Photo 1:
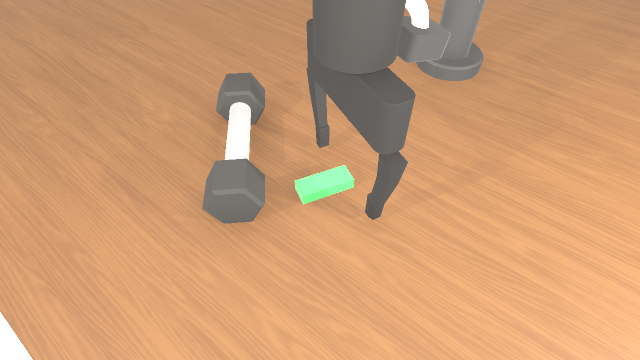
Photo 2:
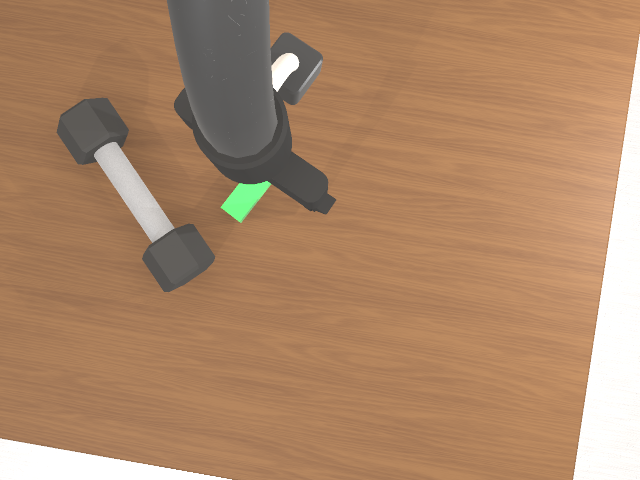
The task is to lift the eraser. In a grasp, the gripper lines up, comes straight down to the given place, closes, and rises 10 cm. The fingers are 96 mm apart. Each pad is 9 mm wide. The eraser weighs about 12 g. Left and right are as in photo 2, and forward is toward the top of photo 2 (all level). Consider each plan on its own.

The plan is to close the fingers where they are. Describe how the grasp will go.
It's held firmly, and lifts cleanly.

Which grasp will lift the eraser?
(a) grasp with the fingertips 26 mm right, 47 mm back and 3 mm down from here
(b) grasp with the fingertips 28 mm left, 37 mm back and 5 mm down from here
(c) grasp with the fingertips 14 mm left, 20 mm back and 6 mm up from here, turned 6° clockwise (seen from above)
(b)

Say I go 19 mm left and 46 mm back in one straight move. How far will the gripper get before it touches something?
All the way
